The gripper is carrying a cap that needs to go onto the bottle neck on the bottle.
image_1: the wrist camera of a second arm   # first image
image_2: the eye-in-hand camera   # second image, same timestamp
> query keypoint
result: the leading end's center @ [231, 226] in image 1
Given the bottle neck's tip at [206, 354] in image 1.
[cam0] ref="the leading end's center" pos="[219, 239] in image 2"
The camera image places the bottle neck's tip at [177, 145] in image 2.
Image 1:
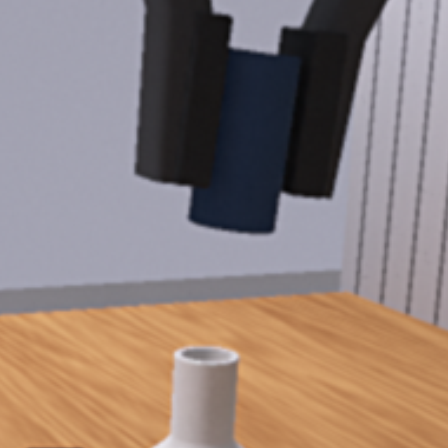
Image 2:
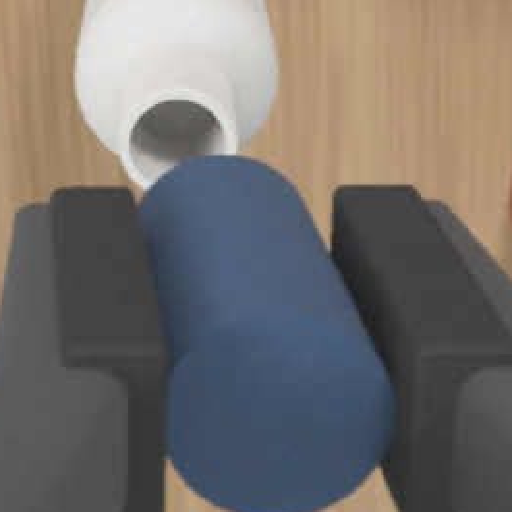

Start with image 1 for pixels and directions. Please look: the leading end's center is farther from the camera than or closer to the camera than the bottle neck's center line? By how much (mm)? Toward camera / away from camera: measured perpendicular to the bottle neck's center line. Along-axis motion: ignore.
farther, 1.4 mm

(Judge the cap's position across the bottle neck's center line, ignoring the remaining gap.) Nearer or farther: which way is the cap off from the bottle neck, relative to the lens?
Farther

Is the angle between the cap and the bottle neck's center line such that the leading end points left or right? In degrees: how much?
left, 4.7°

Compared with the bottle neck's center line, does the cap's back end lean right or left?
right

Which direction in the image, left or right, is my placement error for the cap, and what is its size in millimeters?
Right, 3.1 mm

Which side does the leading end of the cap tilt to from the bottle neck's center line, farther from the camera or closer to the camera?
closer

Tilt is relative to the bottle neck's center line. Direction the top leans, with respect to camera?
Away from the camera.
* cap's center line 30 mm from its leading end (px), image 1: [255, 57]
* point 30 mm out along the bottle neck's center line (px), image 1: [215, 192]
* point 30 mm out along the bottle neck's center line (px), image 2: [181, 267]
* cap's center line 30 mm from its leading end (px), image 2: [274, 410]
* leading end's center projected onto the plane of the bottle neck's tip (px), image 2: [211, 146]
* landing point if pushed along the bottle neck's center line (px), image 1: [223, 353]
